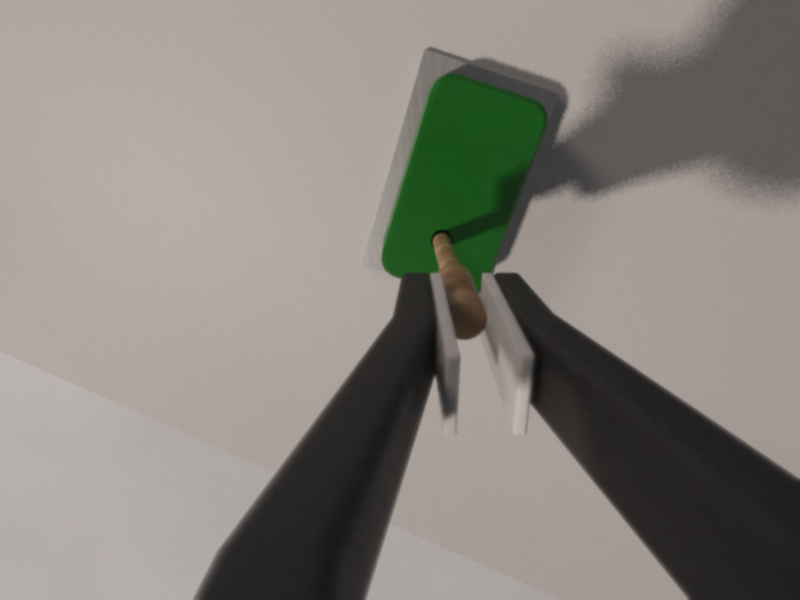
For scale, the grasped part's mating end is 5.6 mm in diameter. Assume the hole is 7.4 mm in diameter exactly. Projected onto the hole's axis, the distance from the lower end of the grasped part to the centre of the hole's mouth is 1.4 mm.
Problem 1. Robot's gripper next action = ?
It's lined up and straight, so slide it straight in.
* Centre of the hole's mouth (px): (441, 240)
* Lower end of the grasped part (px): (441, 241)
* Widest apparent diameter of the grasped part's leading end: 17 px
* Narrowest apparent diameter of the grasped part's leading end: 16 px
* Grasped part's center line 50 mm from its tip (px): (457, 296)
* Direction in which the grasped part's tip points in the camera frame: [-0.01, -0.37, 0.93]
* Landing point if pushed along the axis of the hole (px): (441, 240)
